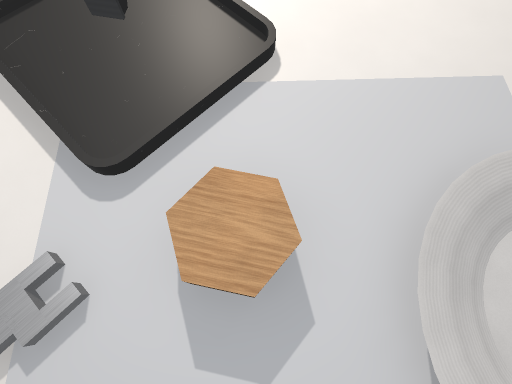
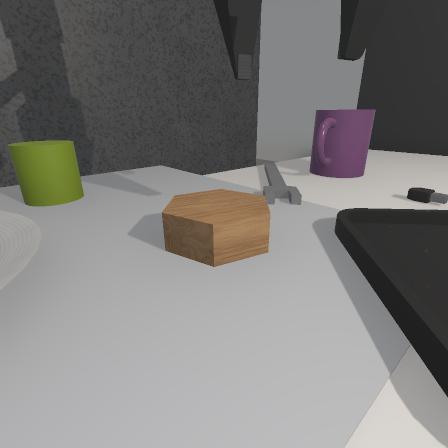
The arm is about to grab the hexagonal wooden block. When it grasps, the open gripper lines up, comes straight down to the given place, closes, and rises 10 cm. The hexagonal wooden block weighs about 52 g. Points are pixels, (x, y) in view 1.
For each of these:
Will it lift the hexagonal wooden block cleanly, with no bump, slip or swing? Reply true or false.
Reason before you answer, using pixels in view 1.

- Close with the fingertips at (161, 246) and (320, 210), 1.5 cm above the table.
Way in: clear.
The fingers overlap it by 1.0 cm from their tips.
Width at the pads: 6.4 cm
Once gripped, the pads press on it about 5° from head-on.
Weight: about 52 g
Center of mass: (234, 231), 0.1 cm horizontally from the middle of where it's gripped
The pads can hold that.
Answer: true
